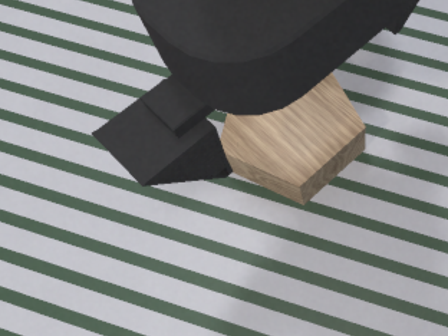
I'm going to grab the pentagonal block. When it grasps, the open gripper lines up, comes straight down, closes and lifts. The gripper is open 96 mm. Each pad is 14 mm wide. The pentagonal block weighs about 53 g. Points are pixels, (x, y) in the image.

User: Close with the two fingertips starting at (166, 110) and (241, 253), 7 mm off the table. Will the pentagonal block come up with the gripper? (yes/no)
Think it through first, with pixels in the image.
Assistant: Way in: clear.
Between the pads: nothing. They close 7 mm to the side of it.
Answer: no
